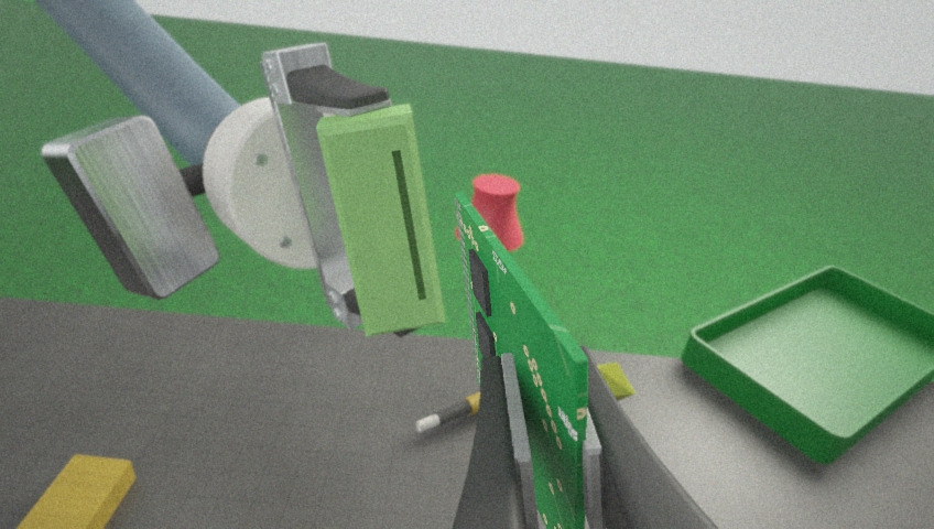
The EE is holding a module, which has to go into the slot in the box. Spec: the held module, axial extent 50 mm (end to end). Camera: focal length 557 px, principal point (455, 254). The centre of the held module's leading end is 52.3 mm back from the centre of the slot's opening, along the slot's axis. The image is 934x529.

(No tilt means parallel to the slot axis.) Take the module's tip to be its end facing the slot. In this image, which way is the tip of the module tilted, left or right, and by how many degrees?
Left, 8 degrees
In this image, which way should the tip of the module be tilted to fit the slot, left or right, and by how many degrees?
Right, 8 degrees
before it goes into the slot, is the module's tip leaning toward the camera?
yes
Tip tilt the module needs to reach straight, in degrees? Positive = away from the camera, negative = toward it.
+6°
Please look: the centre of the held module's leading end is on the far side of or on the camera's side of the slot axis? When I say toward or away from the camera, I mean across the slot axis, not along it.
Camera's side
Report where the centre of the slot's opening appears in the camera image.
(410, 229)
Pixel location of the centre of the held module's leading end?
(470, 295)
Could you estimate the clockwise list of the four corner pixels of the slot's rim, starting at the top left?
(391, 151), (400, 149), (426, 299), (418, 300)
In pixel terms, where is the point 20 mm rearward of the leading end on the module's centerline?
(503, 354)
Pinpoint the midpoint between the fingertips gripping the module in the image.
(536, 384)
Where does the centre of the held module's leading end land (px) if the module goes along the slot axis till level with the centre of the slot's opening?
(443, 208)
